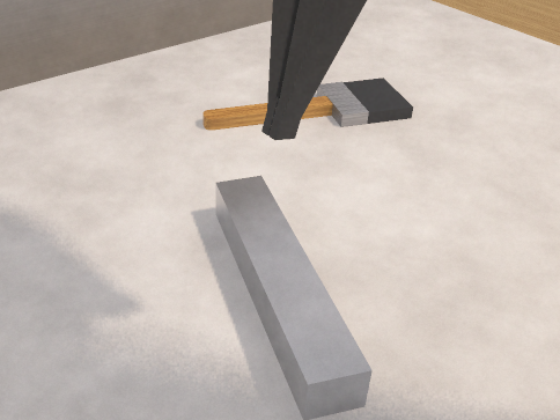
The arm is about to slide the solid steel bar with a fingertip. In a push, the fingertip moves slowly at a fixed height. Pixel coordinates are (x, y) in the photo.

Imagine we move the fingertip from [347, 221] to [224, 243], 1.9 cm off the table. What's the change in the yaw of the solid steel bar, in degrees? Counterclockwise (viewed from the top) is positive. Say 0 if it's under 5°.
29
